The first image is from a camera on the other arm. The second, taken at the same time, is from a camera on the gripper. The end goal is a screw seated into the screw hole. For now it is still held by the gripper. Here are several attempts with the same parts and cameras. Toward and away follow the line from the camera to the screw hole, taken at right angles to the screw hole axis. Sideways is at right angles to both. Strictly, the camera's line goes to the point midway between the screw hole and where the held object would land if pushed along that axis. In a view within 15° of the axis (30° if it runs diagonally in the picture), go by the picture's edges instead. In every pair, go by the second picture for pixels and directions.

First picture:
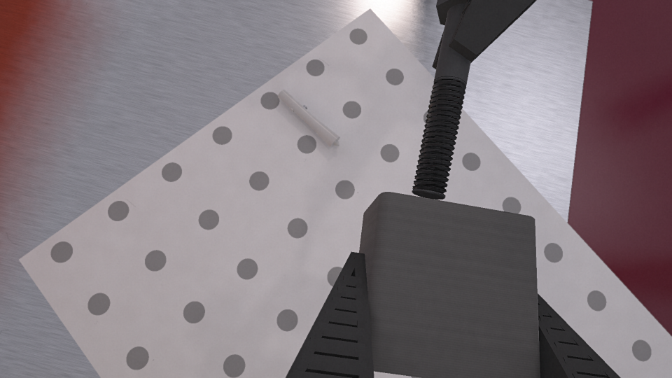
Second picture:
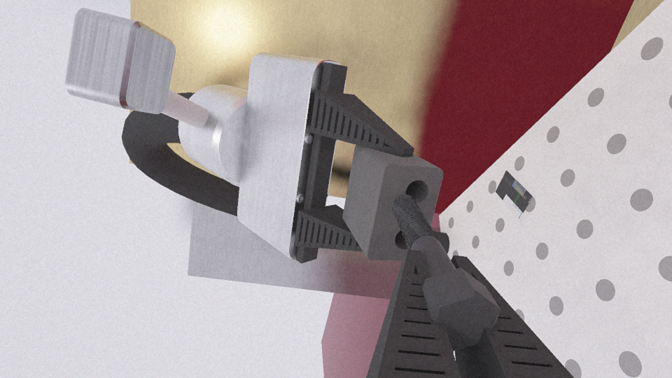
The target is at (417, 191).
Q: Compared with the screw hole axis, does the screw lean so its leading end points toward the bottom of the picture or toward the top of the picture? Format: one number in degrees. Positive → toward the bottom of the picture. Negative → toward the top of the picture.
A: -9
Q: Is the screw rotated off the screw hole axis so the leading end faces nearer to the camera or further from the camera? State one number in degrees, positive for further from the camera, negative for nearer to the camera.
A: 7
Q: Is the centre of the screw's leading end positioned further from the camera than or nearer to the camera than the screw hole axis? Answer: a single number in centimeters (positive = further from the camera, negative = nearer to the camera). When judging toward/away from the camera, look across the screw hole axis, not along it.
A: -0.33
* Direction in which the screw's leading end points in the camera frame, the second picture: [-0.03, -0.36, 0.93]

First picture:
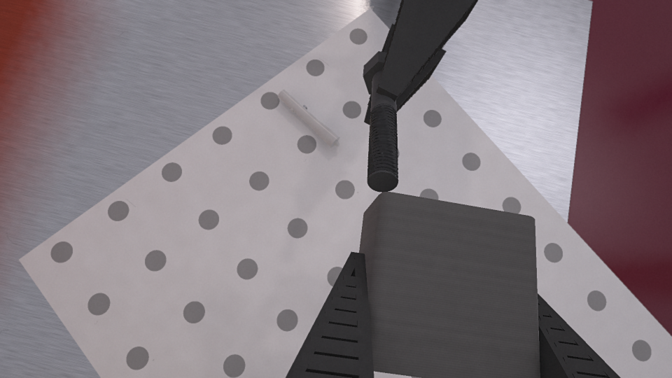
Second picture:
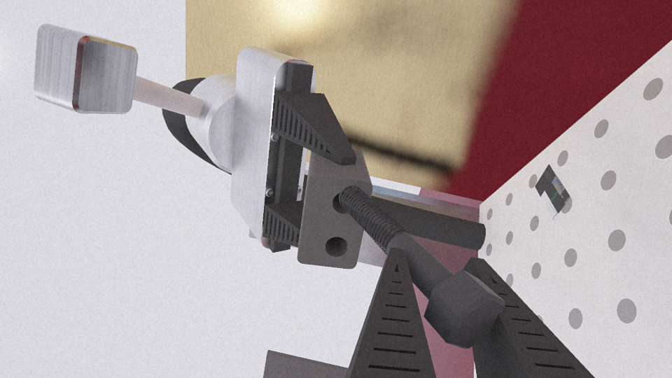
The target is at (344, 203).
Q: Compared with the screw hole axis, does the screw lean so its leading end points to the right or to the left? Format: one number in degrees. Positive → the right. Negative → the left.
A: -23
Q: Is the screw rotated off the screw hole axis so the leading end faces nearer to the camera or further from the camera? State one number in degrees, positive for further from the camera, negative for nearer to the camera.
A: -8
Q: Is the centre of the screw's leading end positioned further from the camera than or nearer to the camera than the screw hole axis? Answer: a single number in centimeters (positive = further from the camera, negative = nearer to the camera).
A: -0.68
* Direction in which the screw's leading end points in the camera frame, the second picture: [-0.42, -0.43, 0.80]
